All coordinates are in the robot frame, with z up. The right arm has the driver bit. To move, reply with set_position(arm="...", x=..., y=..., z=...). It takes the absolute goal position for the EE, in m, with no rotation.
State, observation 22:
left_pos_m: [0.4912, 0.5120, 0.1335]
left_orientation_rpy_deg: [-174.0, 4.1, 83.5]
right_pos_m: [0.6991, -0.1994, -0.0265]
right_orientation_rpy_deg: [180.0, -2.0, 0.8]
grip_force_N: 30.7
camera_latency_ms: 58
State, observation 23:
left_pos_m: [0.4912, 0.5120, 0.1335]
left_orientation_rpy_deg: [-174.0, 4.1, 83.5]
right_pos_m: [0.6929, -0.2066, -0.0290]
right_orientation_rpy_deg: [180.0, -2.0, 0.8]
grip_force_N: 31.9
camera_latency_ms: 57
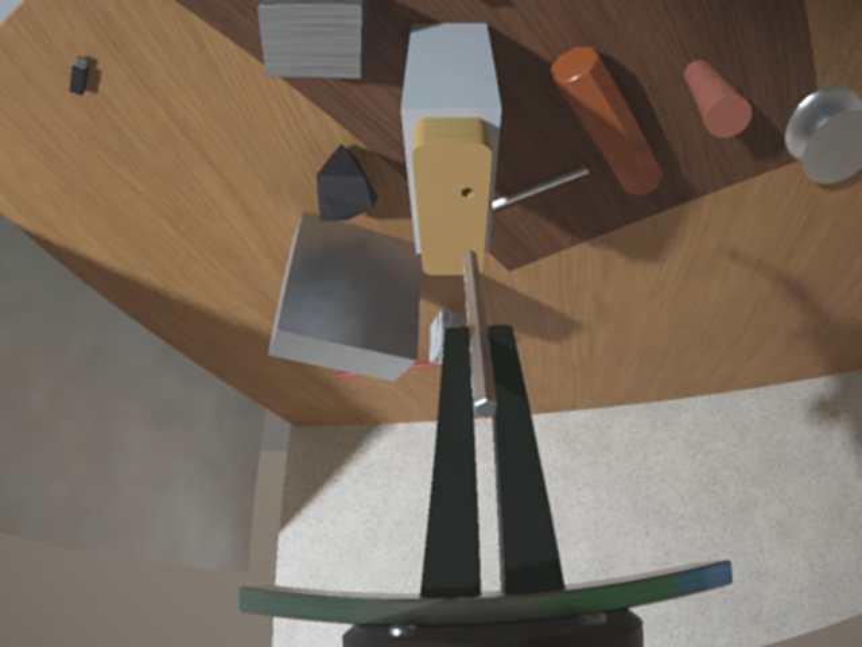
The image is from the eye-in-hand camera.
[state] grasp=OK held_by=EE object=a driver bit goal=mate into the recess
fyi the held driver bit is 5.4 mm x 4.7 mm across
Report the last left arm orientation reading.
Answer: [-174.0, 4.1, 83.5]
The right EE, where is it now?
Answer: [0.6929, -0.2066, -0.0290]
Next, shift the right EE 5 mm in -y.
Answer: set_position(arm="right", x=0.6929, y=-0.2116, z=-0.0290)
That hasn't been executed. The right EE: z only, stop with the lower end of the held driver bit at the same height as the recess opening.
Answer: set_position(arm="right", x=0.6929, y=-0.2066, z=-0.0603)
